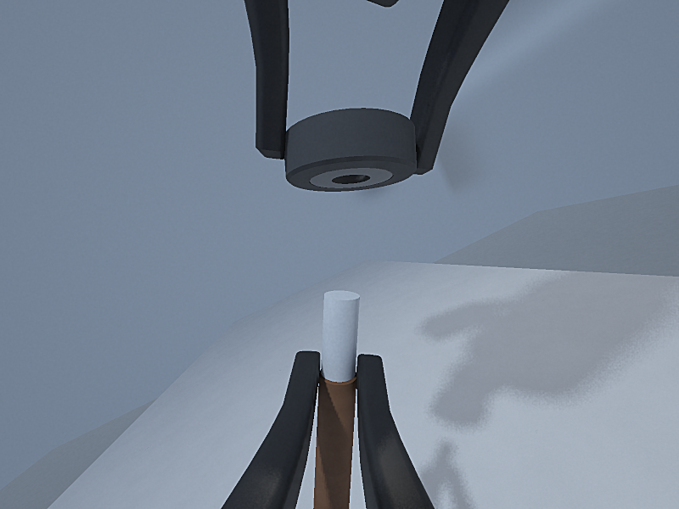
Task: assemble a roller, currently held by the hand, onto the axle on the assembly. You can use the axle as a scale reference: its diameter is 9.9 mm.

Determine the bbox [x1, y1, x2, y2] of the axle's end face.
[324, 290, 359, 300]
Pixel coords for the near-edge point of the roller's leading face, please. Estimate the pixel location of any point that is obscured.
(351, 160)
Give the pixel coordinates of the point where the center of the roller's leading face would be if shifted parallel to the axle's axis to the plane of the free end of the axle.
(345, 292)
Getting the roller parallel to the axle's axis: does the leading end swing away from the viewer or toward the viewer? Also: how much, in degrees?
away, 4 deg
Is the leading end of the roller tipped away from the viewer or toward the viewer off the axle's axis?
toward
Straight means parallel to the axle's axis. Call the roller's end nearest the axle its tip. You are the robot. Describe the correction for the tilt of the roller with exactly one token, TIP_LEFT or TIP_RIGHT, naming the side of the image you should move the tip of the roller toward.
TIP_LEFT
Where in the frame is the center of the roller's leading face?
(350, 179)
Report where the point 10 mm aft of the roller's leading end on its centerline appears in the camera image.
(348, 142)
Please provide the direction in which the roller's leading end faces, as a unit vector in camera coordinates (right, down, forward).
[0.06, 1.00, 0.05]
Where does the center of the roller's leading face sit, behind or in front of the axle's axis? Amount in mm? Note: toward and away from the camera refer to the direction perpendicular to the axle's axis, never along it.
behind, 2.6 mm
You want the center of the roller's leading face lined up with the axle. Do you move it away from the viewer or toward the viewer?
toward
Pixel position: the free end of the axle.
(342, 295)
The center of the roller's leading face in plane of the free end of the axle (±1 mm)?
no
